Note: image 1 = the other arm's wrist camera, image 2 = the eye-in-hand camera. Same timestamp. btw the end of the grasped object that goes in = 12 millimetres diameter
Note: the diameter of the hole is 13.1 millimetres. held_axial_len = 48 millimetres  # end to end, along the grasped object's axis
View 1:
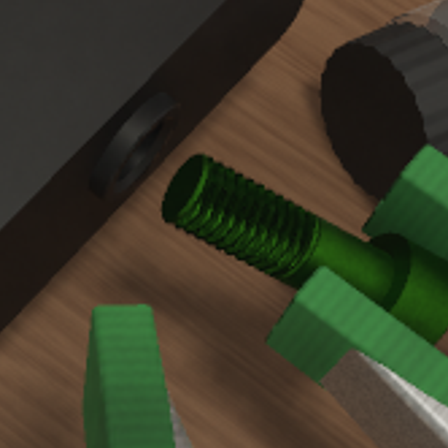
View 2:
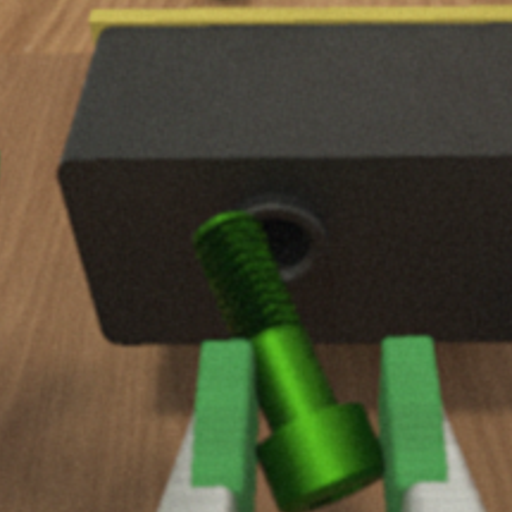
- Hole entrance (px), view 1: [143, 155]
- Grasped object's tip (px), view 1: [182, 186]
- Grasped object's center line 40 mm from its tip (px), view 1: [384, 294]
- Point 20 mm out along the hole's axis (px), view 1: [237, 228]
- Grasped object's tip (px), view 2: [224, 230]
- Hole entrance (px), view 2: [274, 250]
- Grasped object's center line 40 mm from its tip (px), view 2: [318, 450]
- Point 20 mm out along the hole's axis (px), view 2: [272, 327]
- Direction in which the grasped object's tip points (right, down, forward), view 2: [-0.39, -0.89, 0.25]
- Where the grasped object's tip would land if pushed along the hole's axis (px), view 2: [228, 189]
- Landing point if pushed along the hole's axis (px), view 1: [126, 143]
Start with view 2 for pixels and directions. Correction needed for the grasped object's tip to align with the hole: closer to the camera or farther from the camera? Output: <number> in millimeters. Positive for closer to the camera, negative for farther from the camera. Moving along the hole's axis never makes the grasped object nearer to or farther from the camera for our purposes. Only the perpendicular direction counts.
-13
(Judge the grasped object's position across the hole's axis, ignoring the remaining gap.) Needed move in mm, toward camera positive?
-13 mm
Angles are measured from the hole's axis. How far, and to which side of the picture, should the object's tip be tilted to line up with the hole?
24° to the right
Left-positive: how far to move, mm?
-9 mm
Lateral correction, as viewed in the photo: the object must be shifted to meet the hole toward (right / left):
Right
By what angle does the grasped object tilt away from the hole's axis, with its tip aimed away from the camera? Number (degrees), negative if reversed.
-22
